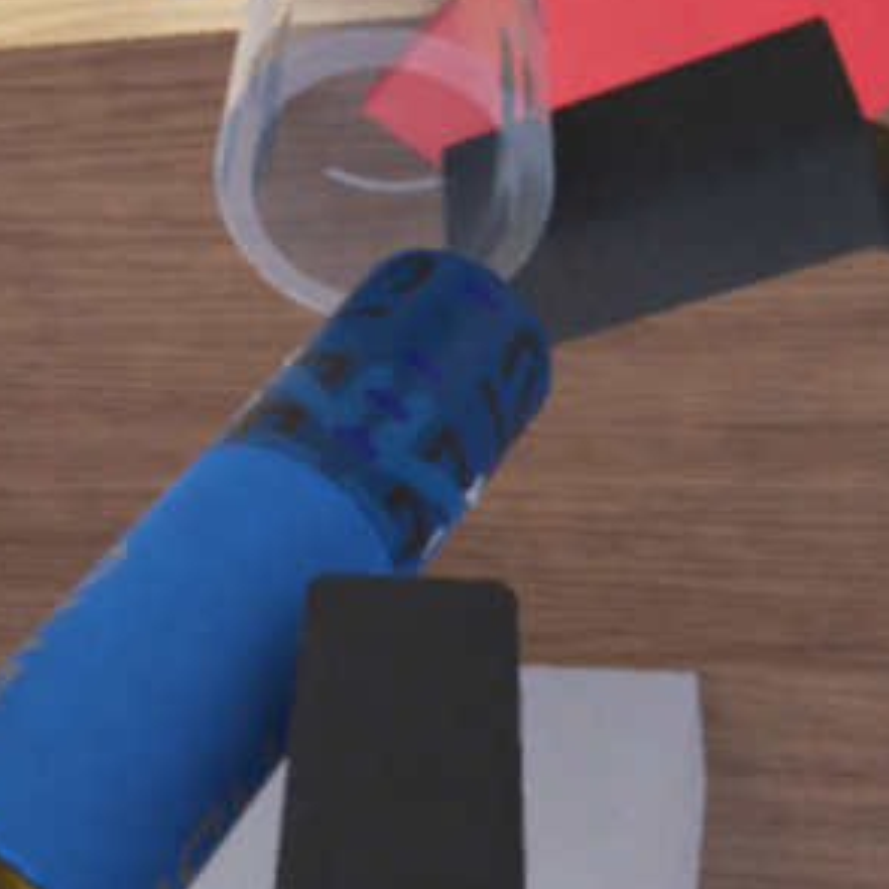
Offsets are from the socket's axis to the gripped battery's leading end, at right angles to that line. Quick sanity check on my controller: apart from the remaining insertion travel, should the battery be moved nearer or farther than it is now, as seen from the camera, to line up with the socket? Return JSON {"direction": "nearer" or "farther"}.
{"direction": "nearer"}

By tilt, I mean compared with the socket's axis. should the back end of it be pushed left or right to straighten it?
right

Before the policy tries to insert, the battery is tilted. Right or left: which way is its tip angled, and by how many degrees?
Right, 26 degrees

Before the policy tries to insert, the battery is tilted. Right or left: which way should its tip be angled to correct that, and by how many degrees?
Left, 26 degrees

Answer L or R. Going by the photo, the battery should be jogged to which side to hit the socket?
L

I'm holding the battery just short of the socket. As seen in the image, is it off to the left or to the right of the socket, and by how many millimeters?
To the right, 5 mm

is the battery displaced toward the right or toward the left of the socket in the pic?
toward the right
